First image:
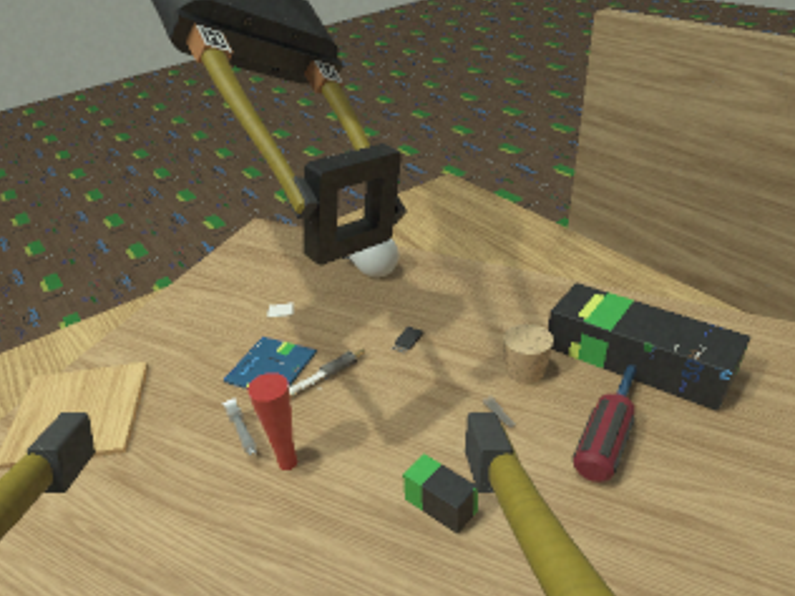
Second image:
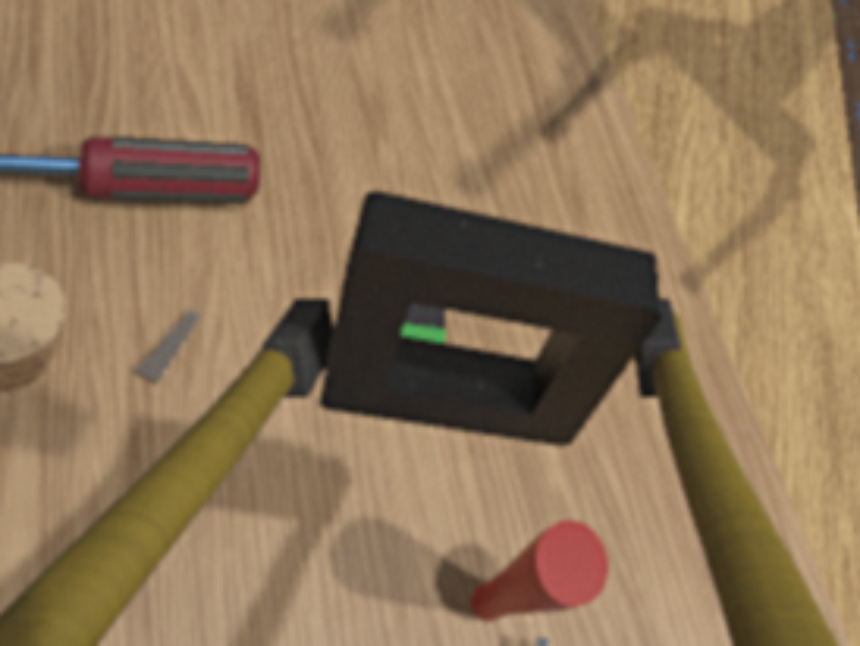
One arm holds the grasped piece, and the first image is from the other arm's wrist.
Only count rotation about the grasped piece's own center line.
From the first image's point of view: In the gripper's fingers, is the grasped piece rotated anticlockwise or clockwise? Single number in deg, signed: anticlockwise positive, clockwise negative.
19
